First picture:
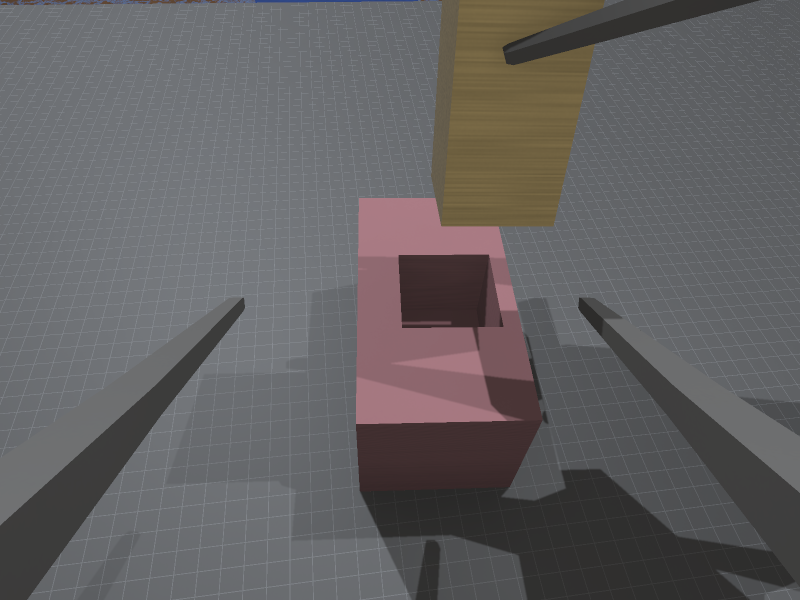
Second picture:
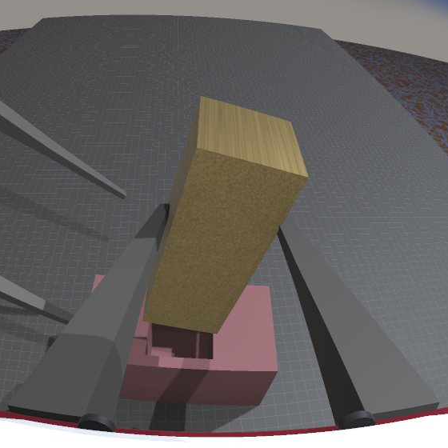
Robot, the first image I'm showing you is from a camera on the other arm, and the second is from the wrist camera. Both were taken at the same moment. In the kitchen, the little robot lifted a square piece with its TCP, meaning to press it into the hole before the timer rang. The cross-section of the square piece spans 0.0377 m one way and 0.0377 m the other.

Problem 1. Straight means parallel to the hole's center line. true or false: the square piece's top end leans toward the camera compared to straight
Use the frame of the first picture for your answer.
false
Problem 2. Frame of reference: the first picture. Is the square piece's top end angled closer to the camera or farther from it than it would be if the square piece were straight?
It's angled farther from the camera.
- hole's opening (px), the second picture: (180, 328)
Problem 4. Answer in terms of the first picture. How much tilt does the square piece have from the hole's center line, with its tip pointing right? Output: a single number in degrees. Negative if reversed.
3
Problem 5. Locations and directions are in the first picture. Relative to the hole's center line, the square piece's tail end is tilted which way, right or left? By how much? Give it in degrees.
left, 3 degrees
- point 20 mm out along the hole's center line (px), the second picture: (181, 311)
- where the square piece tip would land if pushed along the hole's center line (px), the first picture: (470, 288)
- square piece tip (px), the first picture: (488, 199)
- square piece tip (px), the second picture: (182, 297)
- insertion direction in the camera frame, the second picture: [-0.09, 0.75, 0.66]
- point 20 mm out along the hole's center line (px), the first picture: (453, 255)
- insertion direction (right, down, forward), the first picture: [-0.04, 0.64, 0.77]
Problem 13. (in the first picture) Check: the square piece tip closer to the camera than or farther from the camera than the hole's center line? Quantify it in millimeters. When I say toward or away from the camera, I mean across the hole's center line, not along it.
farther, 3 mm
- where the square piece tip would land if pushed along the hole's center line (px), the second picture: (180, 341)
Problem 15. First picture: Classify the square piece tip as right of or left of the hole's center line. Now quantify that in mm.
right, 9 mm
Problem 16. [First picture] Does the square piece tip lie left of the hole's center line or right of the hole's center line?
right
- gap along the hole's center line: 48 mm
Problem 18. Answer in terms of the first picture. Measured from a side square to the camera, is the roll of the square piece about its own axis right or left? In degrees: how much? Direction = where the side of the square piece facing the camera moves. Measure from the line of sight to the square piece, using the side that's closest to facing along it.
right, 13 degrees
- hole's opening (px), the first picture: (448, 289)
